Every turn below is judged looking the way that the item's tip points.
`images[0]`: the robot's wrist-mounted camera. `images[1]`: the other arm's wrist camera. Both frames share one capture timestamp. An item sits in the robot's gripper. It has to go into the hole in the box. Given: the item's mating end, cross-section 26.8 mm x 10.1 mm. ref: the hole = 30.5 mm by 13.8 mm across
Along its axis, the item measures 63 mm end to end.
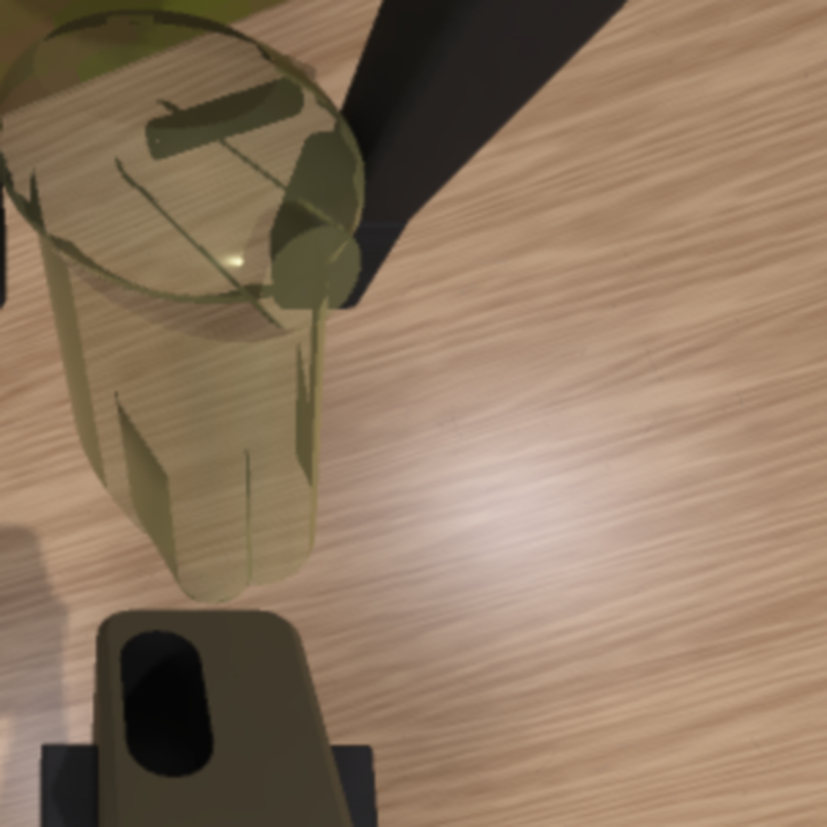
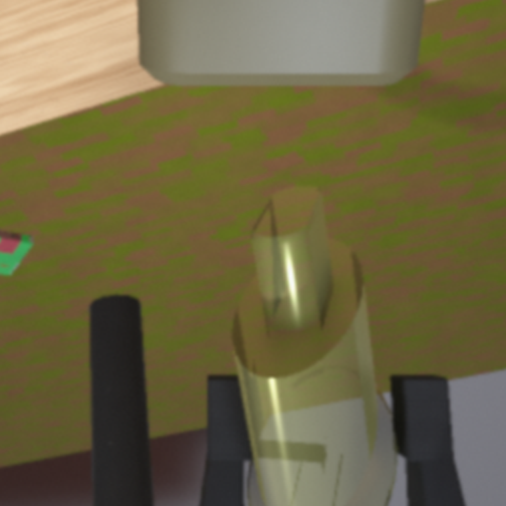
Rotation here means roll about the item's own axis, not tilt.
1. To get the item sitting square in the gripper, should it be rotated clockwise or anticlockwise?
clockwise
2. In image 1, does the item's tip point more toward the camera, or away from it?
away
